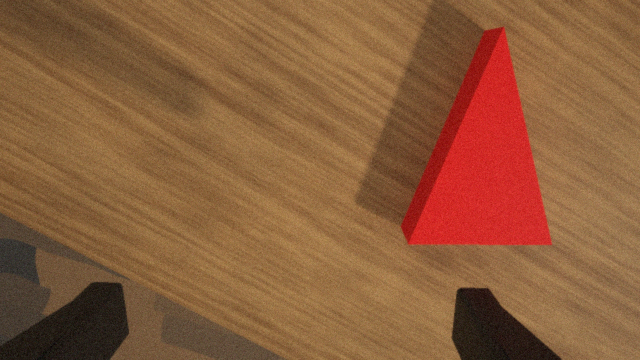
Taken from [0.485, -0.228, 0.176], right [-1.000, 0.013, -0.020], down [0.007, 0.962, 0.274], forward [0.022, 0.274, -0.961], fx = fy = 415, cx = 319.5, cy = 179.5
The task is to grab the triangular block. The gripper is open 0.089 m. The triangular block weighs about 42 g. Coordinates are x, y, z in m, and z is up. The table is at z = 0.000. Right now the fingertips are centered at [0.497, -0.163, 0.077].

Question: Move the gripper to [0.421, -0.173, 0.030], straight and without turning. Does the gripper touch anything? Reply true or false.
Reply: false
